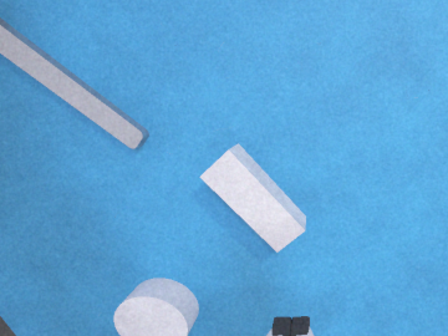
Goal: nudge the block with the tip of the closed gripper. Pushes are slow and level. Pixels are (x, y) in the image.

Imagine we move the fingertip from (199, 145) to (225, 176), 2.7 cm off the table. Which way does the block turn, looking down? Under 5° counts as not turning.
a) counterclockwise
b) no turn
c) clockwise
b
